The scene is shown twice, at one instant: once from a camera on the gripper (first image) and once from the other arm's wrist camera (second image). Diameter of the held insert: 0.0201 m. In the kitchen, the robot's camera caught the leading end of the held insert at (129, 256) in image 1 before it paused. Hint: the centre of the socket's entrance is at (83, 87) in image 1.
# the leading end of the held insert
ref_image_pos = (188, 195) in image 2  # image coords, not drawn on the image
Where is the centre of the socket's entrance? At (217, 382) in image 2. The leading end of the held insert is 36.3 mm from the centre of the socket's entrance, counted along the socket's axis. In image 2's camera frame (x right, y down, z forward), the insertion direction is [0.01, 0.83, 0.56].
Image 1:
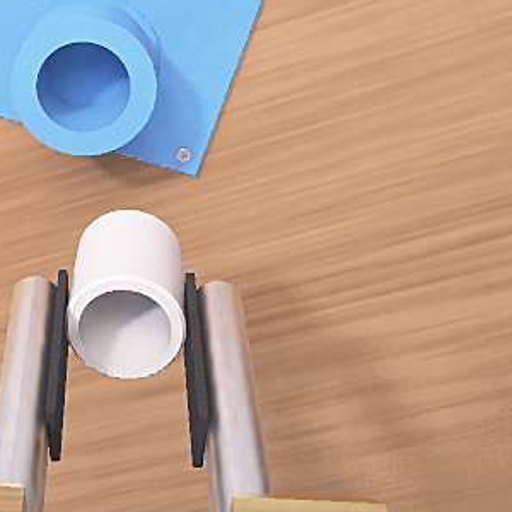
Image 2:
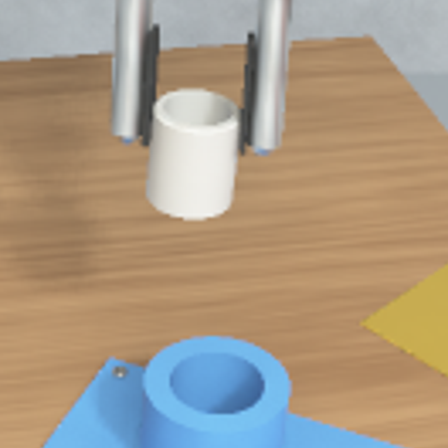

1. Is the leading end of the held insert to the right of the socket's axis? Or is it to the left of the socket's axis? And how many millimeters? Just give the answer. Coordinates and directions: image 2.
Left, 9.9 mm
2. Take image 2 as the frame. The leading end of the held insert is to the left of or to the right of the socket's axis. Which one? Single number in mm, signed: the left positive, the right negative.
9.9
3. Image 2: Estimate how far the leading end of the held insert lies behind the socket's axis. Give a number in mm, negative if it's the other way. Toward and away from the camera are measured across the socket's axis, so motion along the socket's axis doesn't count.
23.1
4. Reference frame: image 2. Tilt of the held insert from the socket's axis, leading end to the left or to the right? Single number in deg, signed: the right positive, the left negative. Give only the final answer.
-2
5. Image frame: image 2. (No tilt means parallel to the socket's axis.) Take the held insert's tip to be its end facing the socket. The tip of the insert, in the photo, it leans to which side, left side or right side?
left
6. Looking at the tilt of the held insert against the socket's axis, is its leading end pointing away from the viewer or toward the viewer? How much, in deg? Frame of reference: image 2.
Toward, 1°
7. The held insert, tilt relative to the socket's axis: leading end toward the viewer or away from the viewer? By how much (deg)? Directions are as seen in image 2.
Toward, 1°
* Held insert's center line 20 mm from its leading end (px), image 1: (125, 320)
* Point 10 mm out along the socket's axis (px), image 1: (80, 101)
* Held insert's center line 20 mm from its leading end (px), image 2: (196, 119)
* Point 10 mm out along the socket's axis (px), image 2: (220, 349)
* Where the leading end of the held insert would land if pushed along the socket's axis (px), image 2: (181, 318)
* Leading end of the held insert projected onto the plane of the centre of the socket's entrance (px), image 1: (128, 177)
